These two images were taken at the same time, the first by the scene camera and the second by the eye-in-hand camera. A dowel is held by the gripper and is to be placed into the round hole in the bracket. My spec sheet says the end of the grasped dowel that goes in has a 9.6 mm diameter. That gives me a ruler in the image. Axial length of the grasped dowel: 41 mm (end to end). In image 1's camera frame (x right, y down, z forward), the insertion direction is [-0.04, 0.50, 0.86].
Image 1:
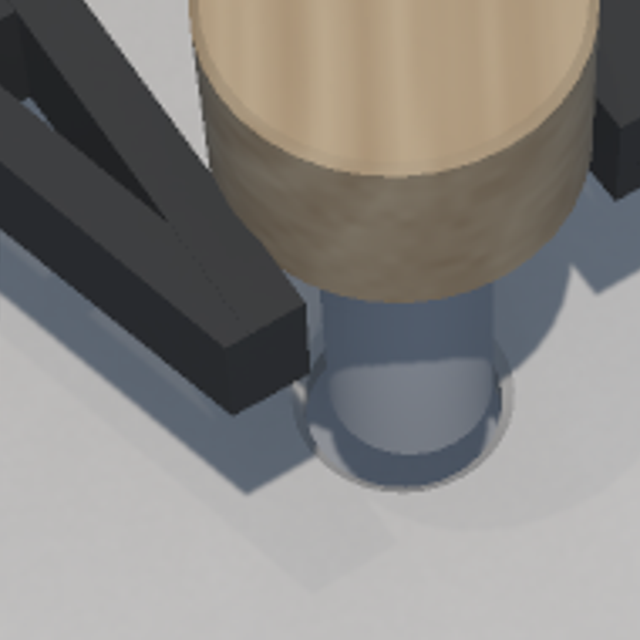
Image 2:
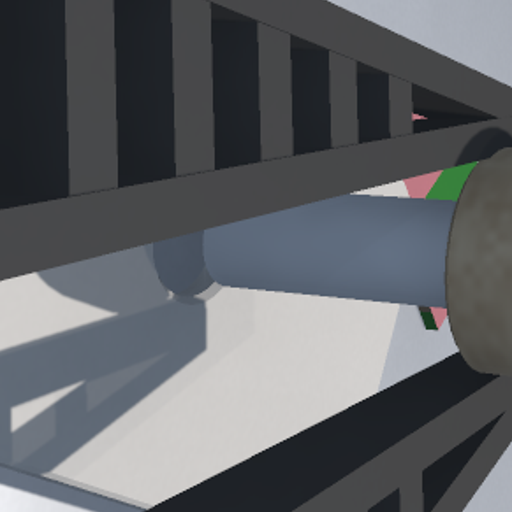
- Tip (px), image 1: (410, 379)
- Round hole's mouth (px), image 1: (403, 393)
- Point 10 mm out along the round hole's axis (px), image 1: (400, 308)
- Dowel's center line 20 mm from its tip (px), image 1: (403, 209)
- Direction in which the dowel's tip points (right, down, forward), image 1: [-0.04, 0.47, 0.88]
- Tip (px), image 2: (234, 236)
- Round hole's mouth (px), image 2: (200, 235)
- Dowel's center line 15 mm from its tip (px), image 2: (370, 247)
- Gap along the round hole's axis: 3 mm
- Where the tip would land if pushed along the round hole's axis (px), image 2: (207, 234)
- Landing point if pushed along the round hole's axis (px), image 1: (411, 407)
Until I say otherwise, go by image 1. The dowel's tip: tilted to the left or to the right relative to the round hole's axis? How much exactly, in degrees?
0°
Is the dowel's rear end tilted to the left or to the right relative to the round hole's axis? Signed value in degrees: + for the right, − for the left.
0
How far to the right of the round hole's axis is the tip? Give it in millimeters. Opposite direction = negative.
0
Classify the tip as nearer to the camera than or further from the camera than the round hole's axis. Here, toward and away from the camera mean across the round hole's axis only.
Nearer
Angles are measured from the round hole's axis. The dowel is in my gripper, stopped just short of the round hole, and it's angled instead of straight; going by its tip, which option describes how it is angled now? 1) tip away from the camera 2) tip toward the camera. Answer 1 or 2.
1
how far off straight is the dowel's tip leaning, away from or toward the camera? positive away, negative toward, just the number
+2°
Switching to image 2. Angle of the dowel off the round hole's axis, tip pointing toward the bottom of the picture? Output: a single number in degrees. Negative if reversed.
-1
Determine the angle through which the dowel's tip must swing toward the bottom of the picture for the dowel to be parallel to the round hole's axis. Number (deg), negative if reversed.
1
